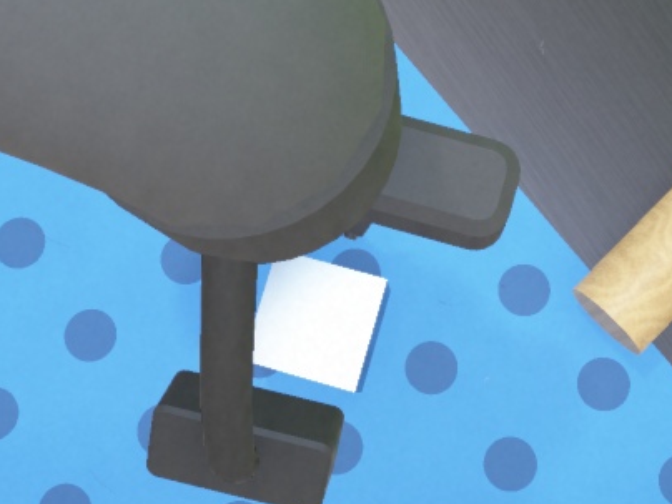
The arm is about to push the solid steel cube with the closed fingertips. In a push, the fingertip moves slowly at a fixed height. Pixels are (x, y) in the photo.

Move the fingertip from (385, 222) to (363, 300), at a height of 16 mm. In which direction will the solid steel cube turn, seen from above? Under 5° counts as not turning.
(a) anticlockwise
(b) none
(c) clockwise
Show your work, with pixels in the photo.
In the photo, it goes mostly down.
The center of mass is at (320, 323).
The push's line passes right of the center of mass.
Pushing down, right of the center of mass, turns it clockwise.
Answer: c
